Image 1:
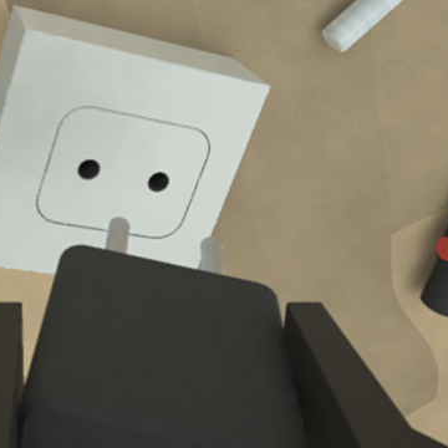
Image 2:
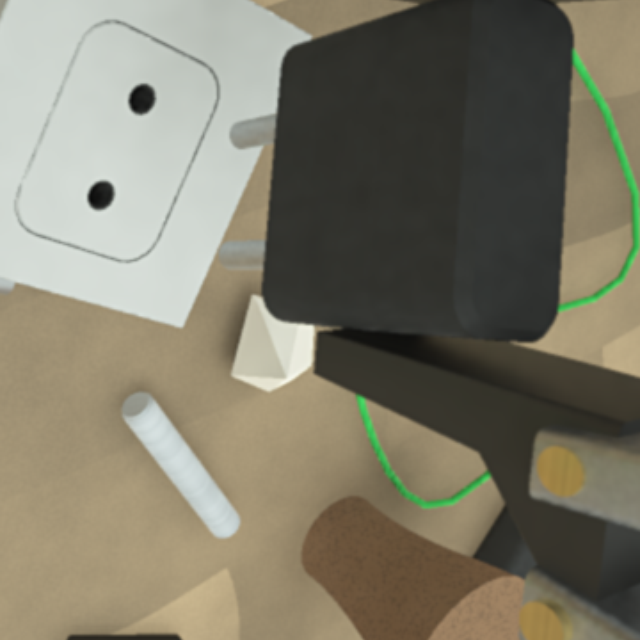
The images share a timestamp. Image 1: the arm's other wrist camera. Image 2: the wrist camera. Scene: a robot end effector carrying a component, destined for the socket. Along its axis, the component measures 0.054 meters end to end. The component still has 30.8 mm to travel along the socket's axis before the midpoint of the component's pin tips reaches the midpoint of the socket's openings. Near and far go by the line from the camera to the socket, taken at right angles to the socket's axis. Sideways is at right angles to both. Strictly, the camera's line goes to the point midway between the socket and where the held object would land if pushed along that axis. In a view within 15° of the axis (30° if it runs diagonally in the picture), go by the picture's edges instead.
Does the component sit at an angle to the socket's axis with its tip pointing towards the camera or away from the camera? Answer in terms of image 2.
Away

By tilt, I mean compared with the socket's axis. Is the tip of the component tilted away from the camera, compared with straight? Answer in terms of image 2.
Yes

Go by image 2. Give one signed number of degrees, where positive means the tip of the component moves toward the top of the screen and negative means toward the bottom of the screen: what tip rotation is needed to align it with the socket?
18

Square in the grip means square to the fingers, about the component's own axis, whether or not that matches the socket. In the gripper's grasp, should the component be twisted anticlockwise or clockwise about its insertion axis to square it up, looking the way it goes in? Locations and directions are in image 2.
Anticlockwise

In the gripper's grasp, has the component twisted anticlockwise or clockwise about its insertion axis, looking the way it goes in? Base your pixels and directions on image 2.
Clockwise

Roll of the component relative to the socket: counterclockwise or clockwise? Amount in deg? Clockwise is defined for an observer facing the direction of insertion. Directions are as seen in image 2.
Counterclockwise, 9°

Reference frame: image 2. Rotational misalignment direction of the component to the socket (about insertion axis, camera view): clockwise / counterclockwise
counterclockwise

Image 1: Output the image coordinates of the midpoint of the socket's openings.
(124, 175)

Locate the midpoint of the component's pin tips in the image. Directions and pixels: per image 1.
(165, 234)

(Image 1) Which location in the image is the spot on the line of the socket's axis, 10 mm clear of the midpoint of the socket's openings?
(135, 196)

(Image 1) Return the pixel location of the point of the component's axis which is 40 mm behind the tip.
(158, 390)

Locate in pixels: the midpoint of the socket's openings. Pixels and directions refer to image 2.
(121, 147)

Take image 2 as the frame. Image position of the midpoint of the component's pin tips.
(233, 195)

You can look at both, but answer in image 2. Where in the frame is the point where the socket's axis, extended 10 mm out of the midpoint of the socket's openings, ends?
(149, 161)

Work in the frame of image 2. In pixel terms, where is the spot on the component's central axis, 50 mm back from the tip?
(497, 164)

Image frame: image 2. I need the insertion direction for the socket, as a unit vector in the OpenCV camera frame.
[-0.49, -0.31, 0.81]

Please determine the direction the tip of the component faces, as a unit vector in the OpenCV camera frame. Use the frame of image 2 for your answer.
[-0.48, 0.04, 0.87]

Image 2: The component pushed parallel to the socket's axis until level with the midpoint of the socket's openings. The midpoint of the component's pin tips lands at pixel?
(135, 147)

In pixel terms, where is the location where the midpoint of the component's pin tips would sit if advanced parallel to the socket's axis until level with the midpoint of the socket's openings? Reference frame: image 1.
(124, 165)

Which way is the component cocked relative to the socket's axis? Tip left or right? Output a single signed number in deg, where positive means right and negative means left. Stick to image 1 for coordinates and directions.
19

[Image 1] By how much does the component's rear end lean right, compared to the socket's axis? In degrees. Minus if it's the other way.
-19

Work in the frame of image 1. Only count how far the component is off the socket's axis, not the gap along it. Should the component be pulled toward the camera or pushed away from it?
pushed
